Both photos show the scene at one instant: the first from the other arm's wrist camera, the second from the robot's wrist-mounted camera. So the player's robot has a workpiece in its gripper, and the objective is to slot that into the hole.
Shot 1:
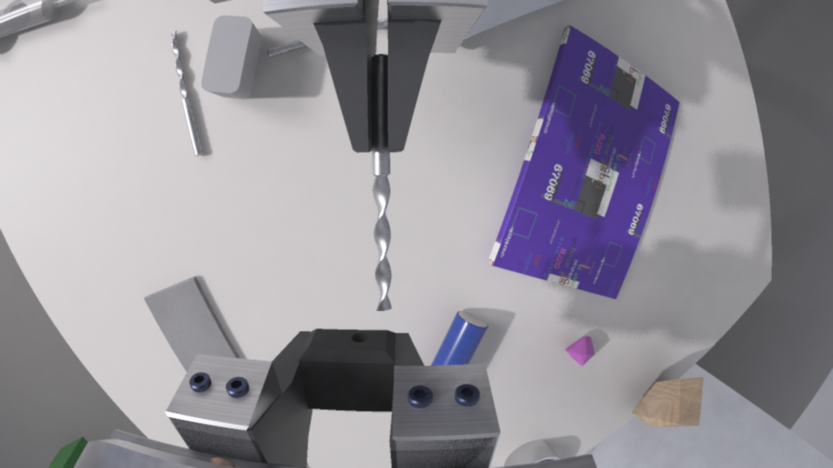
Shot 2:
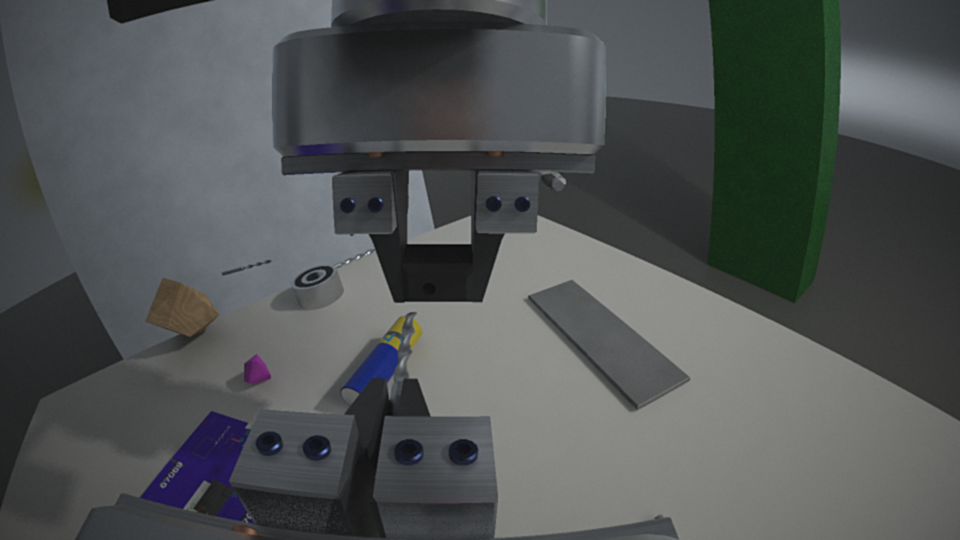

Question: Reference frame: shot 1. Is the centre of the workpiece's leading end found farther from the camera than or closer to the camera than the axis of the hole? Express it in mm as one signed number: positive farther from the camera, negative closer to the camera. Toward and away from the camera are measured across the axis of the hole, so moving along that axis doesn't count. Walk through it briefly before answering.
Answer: Shot 1: leading end at (384, 309), hole at (360, 337)
Shot 2: leading end at (410, 314), hole at (428, 289)
Let g be the gap along the axis, d the offset away from shot 1's camera, and s the offset to the right in shot 1
s ≈ 6.4 mm
In shot 1 it looks 6.9 mm out along the axis: 0.85 g + 0.52 d - 0.02 s = 6.9
In shot 2 it looks 8.7 mm out along the axis: 0.49 g + 0.85 d + 0.2 s = 8.7
Solving: g = 4.5 mm, d = 6.1 mm
Final answer: 6.1
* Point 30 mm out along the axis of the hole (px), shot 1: (353, 218)
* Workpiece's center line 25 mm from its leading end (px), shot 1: (381, 213)
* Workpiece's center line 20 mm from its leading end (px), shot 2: (405, 353)
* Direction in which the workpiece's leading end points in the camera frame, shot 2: [-0.05, -0.45, 0.89]
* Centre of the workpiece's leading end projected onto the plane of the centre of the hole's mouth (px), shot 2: (412, 307)
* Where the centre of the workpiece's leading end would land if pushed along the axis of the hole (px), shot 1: (384, 324)
